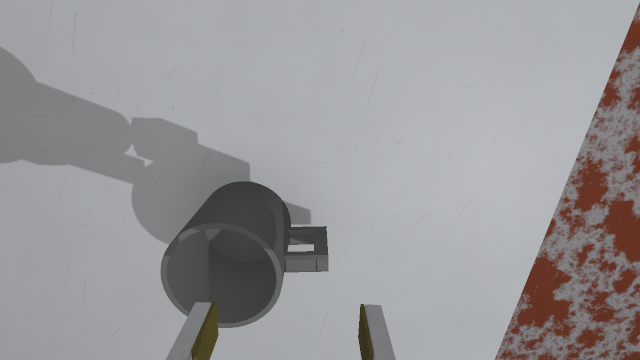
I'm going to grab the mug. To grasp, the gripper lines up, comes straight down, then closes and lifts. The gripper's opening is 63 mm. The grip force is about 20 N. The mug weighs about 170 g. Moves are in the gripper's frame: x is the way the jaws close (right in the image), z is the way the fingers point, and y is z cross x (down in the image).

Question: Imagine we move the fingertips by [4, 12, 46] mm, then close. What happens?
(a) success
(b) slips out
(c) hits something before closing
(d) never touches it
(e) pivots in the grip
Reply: d

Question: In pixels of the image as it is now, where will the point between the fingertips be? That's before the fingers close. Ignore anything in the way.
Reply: [301, 281]

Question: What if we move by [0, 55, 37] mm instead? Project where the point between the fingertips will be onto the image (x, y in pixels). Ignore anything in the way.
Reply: [293, 353]

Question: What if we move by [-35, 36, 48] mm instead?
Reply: [236, 313]

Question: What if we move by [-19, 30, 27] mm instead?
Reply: [257, 330]
